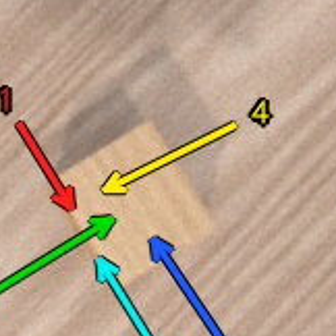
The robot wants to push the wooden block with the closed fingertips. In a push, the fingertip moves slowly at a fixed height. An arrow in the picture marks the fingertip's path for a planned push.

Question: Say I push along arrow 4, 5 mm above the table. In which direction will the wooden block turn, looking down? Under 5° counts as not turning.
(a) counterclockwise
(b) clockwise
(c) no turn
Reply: a
